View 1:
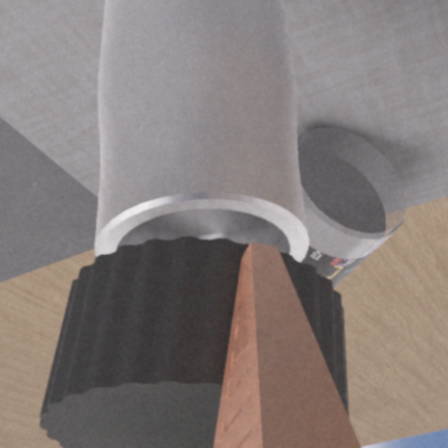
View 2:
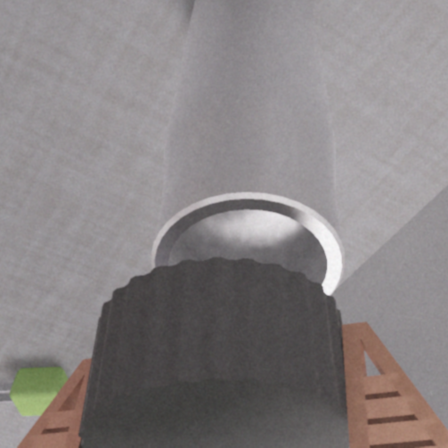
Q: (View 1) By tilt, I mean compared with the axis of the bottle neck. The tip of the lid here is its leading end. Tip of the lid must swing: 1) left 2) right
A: 1
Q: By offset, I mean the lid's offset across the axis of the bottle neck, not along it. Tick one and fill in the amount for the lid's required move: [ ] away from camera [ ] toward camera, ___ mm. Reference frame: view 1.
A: Away from camera, 6.1 mm
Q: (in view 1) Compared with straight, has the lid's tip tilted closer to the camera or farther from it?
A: Farther from the camera.
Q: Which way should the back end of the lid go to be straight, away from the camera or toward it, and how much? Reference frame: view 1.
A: Away from the camera, 2 degrees.
